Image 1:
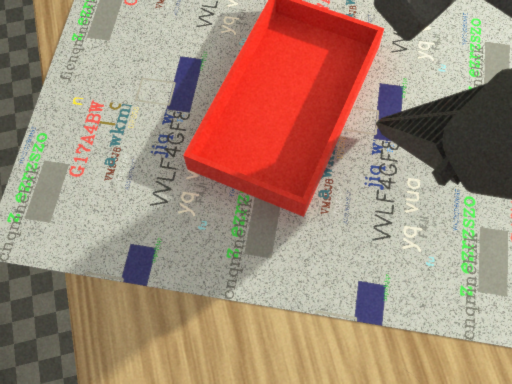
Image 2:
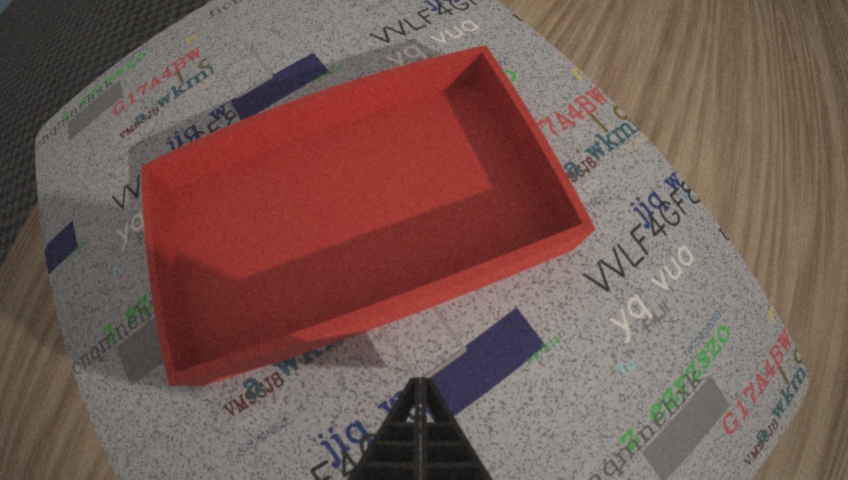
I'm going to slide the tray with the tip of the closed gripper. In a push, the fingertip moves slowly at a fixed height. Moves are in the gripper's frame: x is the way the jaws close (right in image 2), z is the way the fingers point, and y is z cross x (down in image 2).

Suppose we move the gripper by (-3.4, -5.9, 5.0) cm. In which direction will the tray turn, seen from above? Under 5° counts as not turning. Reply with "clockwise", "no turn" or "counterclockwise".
no turn

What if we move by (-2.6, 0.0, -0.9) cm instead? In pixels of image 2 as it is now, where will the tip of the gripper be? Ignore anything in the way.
(341, 404)

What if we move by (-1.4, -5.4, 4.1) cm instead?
(385, 199)
